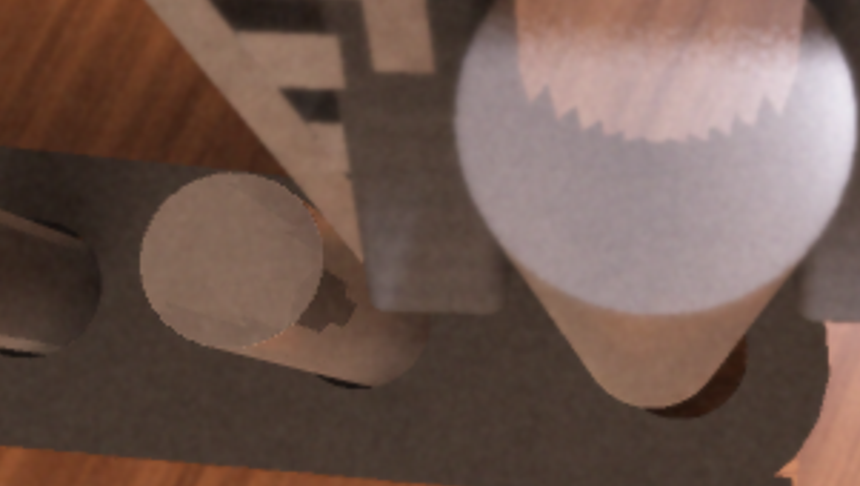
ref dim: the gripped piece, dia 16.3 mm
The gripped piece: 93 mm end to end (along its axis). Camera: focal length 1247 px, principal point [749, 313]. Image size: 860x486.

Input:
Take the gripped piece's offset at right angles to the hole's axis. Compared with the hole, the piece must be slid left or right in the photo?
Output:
Right
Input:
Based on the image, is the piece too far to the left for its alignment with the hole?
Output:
Yes
